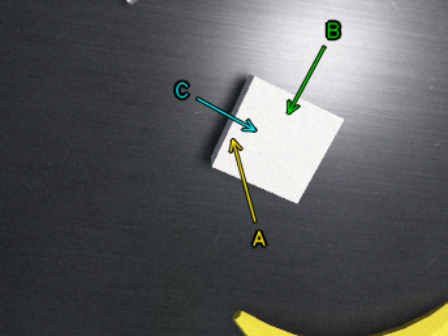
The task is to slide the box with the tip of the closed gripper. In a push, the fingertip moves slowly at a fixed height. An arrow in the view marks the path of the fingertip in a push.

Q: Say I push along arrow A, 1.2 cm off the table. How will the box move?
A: It slides, and turns clockwise by about 35° (seen from above).
